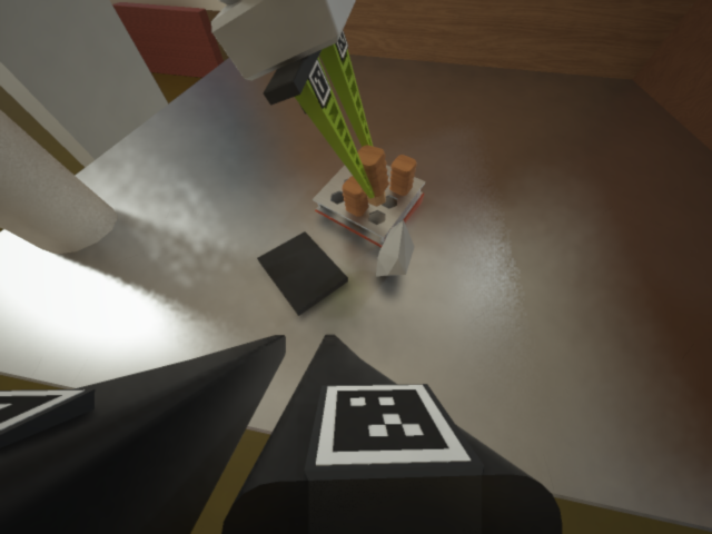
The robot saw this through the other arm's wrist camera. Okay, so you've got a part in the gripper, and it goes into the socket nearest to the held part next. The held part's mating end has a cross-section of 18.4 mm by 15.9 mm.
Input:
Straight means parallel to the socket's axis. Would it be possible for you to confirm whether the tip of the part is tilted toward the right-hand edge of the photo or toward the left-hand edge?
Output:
It is tilted toward the right-hand edge.
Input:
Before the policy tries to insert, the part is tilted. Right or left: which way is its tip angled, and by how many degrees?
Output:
Right, 8.2 degrees
